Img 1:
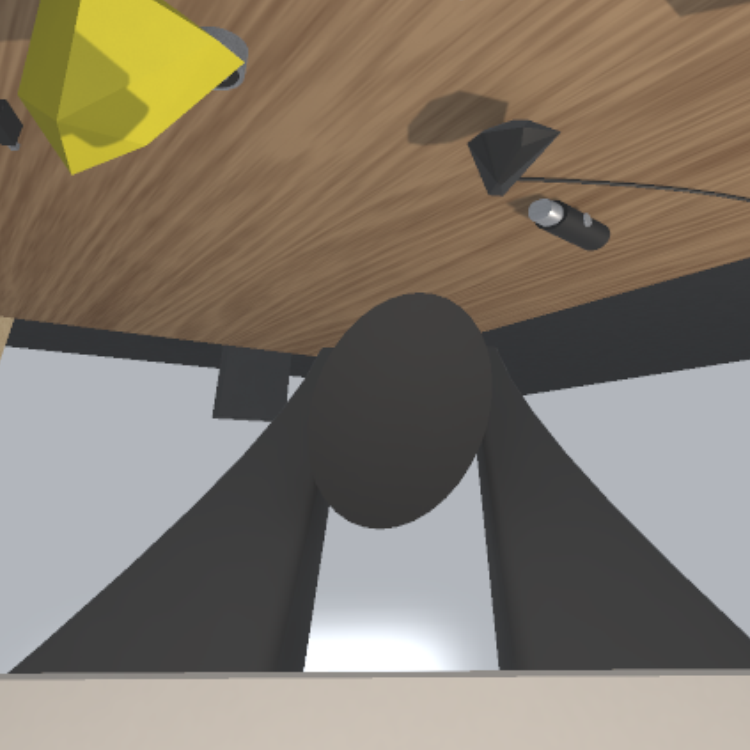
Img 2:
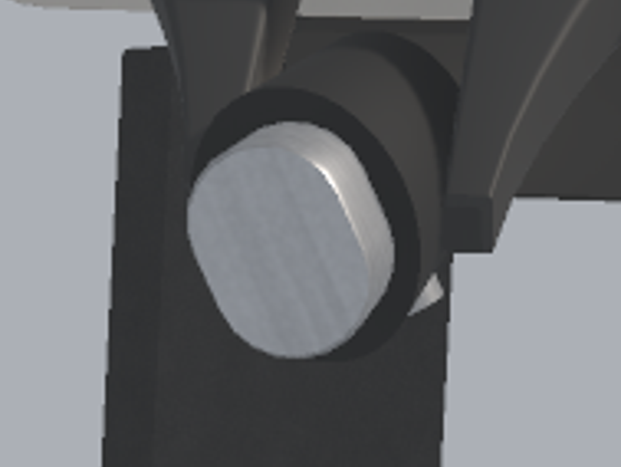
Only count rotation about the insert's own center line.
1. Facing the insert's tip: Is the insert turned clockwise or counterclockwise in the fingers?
Counterclockwise
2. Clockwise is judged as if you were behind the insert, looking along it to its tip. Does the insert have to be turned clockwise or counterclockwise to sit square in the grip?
Counterclockwise
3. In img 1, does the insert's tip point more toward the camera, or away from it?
Away
